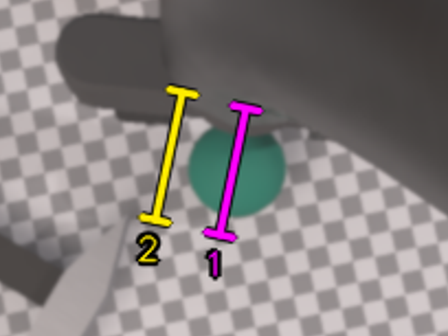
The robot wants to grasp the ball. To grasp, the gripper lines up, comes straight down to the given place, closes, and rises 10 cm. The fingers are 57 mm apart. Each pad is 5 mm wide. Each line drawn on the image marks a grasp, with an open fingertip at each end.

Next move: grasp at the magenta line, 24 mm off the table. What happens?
It's held firmly, and lifts cleanly.
